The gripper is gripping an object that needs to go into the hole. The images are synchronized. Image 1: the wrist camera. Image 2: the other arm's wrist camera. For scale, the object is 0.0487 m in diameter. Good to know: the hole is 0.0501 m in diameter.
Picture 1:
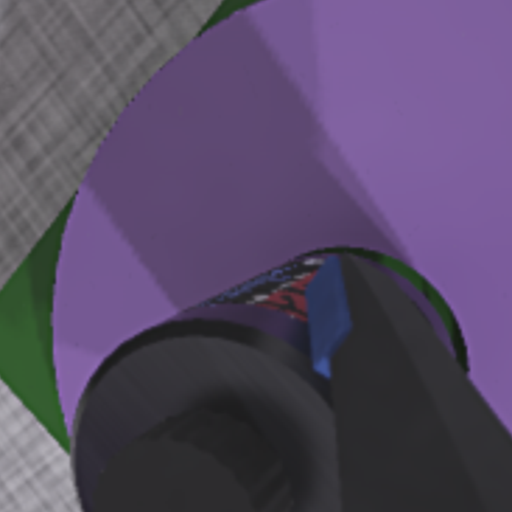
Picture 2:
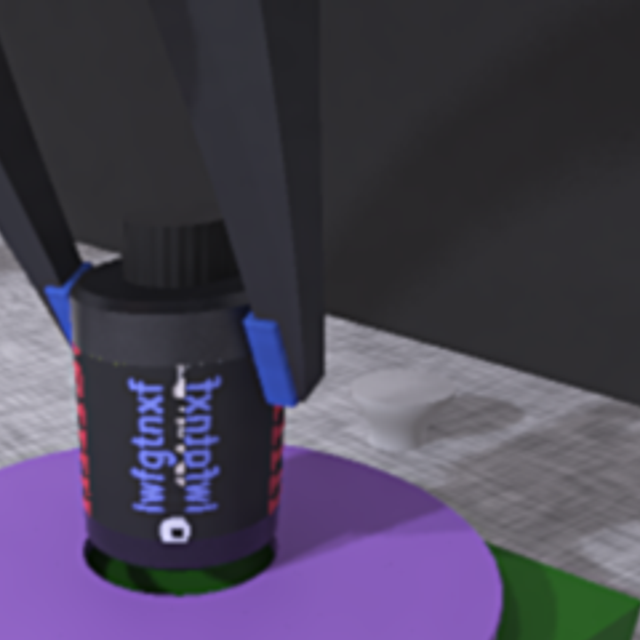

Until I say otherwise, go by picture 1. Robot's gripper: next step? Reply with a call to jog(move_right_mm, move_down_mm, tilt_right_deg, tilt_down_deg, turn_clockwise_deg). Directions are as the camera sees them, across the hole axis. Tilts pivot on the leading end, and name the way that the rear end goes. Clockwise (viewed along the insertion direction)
jog(0.3, 0.4, 0, 0, 0)
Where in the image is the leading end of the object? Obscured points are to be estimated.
(337, 373)
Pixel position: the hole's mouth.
(346, 368)
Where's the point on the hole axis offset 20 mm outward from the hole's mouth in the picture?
(316, 396)
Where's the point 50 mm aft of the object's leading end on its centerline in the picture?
(245, 460)
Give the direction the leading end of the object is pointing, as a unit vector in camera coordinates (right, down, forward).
[0.37, -0.29, 0.88]
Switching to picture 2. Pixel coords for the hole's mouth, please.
(178, 545)
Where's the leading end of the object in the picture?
(180, 526)
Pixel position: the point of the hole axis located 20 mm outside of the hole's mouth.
(178, 474)
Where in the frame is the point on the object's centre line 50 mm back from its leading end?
(179, 331)
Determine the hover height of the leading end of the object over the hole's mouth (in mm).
5 mm
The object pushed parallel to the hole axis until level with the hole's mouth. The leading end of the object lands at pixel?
(180, 544)
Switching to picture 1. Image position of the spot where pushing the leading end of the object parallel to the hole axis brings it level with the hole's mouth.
(344, 366)
